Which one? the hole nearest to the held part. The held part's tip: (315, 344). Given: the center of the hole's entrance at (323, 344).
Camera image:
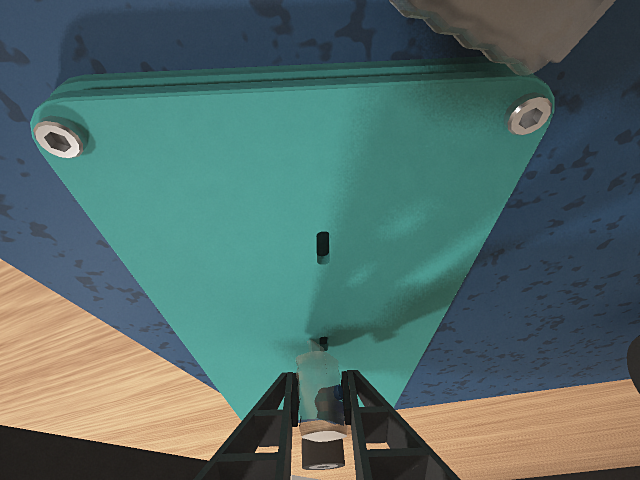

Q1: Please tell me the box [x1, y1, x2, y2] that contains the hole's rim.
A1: [319, 336, 328, 351]

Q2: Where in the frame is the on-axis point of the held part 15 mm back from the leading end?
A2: (320, 392)

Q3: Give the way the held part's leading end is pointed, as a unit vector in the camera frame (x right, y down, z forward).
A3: [-0.09, -0.76, 0.65]

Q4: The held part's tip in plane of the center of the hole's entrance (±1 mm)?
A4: yes

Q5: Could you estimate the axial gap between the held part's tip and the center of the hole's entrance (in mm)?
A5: 0.3

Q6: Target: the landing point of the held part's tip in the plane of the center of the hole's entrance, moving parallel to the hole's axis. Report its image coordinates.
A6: (315, 343)

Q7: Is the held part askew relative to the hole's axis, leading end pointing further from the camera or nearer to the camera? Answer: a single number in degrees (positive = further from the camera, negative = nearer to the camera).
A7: -1

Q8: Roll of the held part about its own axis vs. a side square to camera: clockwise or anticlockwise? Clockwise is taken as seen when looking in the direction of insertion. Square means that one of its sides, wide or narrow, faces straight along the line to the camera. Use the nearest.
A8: anticlockwise

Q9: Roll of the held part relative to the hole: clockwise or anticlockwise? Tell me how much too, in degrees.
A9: 26 degrees anticlockwise

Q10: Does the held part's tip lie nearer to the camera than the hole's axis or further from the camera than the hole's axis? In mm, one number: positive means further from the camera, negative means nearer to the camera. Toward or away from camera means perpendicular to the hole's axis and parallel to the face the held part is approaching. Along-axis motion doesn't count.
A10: -0.9

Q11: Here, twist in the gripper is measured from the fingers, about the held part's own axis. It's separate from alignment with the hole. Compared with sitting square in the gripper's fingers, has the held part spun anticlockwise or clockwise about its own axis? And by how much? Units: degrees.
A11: 26 degrees anticlockwise

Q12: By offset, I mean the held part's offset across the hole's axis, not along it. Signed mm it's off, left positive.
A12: 2.6 mm
